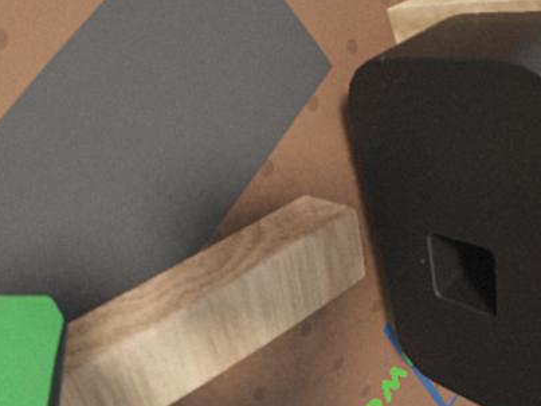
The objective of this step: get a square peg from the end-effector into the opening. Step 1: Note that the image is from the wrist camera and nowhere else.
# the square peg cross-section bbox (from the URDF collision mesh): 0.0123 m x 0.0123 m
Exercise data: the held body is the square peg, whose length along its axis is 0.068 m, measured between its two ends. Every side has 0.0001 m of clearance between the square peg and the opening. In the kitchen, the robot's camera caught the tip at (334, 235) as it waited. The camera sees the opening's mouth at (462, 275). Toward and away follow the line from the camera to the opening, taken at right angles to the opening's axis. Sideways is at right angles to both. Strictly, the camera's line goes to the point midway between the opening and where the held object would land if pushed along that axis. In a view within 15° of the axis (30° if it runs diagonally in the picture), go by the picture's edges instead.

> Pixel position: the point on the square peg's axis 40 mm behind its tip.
(117, 364)
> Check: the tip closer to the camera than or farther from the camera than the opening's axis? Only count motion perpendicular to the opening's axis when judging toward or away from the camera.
farther
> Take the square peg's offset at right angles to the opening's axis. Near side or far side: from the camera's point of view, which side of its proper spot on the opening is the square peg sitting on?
Far side
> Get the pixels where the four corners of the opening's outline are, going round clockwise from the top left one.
(427, 233), (492, 251), (495, 317), (435, 295)
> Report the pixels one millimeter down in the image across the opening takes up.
6.1
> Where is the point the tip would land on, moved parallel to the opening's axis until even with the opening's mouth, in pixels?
(379, 200)
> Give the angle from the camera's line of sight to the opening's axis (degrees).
49 degrees
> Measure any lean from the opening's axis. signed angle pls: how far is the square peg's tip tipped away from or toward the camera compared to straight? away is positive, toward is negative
+3°
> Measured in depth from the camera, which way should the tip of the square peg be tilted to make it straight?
Toward the camera
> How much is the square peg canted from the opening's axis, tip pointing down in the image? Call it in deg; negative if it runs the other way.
+4
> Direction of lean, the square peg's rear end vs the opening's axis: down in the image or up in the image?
up
